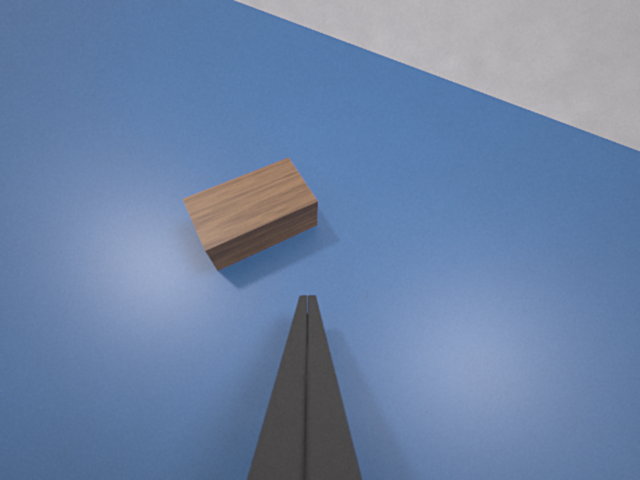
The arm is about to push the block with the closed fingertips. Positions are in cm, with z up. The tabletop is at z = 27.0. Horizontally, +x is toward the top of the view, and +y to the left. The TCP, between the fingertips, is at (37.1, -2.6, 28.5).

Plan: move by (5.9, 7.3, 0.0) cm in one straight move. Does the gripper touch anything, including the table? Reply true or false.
true

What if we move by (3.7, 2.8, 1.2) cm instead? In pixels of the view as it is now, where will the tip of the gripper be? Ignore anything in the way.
(242, 213)
